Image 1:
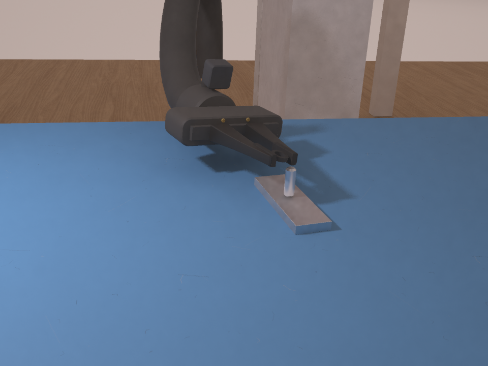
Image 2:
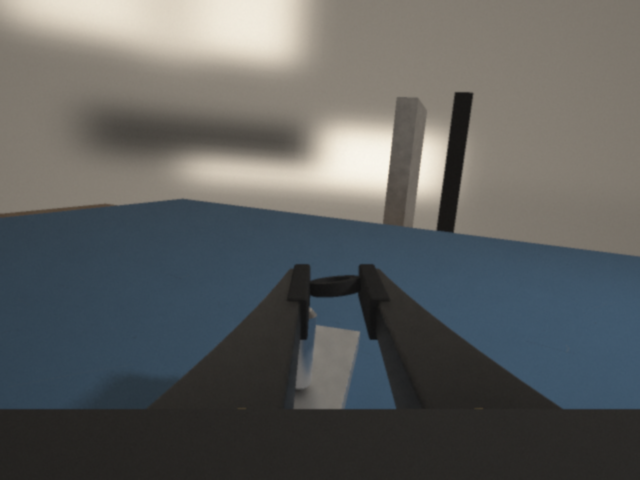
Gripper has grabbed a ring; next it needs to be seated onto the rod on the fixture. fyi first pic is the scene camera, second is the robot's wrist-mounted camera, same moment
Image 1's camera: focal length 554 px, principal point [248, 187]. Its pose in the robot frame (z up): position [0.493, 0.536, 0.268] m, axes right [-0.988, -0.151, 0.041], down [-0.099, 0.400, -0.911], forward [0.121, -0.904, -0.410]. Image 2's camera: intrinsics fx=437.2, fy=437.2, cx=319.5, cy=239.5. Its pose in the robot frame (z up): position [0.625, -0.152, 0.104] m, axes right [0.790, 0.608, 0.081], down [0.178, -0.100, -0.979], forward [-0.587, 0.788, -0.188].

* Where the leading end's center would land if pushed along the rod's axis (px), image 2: [333, 318]
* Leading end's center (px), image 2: [335, 292]
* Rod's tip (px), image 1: [291, 167]
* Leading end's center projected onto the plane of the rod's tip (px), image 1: [277, 167]
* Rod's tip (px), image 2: [302, 309]
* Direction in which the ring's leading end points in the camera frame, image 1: [-0.27, 0.86, 0.43]
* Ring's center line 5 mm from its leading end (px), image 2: [334, 279]
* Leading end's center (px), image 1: [278, 158]
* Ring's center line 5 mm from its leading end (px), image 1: [279, 154]

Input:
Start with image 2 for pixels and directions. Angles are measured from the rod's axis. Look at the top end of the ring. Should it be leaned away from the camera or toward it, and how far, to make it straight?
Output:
Toward the camera, 8 degrees

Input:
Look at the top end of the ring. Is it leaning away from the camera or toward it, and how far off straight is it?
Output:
Away from the camera, 8 degrees
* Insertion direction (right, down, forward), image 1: [-0.04, 0.91, 0.41]

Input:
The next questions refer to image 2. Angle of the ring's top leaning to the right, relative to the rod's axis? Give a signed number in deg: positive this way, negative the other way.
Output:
-11

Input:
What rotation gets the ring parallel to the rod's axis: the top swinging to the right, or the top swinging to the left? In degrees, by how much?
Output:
Right, 11 deg

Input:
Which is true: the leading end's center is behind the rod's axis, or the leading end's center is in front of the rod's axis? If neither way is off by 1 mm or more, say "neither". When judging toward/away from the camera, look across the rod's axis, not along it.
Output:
In front

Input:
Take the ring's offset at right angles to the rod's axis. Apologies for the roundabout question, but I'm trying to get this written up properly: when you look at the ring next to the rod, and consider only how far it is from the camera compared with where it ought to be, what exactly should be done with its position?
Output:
Move it farther from the camera
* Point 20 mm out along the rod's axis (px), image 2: [306, 260]
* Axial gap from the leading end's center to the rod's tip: 10 mm
